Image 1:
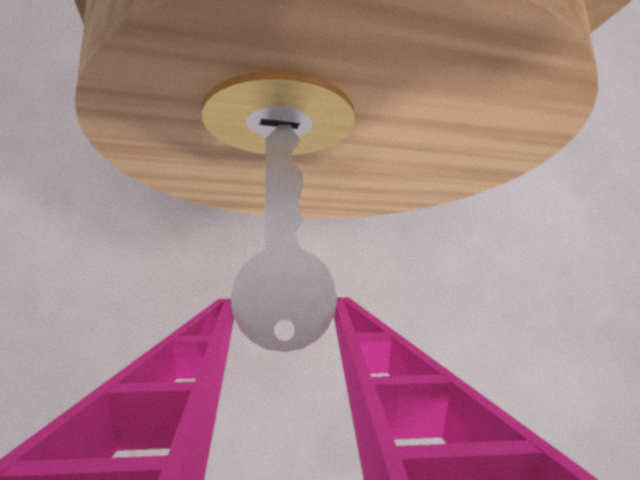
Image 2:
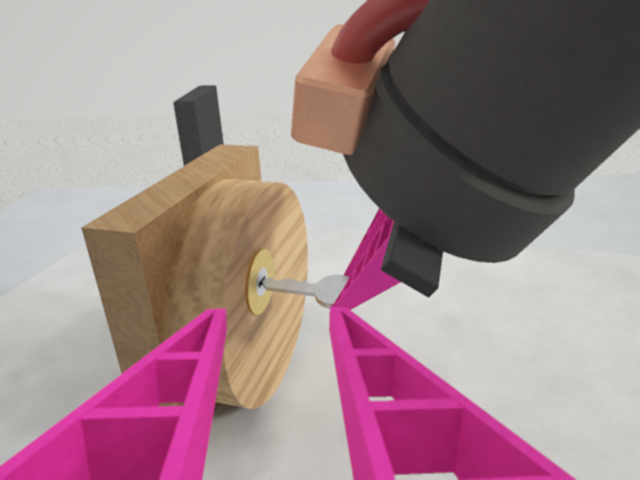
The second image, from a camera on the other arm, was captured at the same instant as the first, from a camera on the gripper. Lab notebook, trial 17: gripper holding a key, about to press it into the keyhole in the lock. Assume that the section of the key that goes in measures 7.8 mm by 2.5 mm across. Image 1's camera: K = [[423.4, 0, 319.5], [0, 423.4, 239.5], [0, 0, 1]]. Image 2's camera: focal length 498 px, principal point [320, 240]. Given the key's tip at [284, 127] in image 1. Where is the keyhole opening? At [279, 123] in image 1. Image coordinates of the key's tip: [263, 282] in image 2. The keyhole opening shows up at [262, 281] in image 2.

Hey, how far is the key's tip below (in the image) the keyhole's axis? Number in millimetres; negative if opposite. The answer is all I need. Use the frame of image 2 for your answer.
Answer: 0
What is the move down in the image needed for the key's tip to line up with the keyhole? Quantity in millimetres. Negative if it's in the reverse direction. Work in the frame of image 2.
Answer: 0
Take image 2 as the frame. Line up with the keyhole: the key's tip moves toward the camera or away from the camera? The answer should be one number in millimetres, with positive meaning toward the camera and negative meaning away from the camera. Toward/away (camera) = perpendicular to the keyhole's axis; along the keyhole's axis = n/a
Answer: 2
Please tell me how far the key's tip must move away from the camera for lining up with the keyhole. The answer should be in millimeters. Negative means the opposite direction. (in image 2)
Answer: -2
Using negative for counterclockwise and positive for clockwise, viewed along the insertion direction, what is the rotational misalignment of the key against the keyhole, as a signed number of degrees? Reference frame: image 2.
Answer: -10°
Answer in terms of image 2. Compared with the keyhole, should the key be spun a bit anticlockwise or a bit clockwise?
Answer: clockwise
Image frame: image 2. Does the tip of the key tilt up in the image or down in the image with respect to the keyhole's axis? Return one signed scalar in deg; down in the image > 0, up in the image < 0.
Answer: 0
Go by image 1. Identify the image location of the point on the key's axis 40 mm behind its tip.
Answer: [284, 318]
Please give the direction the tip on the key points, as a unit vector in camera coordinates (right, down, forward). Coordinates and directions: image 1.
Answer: [-0.02, -0.97, 0.22]
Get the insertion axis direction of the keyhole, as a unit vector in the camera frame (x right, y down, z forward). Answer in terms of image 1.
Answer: [-0.02, -0.97, 0.22]
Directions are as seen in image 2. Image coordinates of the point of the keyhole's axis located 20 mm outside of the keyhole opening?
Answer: [301, 286]
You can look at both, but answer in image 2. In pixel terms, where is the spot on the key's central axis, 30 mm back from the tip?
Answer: [323, 289]
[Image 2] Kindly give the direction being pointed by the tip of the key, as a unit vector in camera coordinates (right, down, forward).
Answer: [-0.96, -0.09, 0.27]
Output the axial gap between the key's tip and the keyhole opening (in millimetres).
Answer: 0 mm
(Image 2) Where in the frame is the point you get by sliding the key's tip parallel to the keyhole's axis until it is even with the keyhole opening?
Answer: [263, 282]
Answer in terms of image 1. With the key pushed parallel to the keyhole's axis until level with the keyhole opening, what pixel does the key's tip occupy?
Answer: [284, 127]
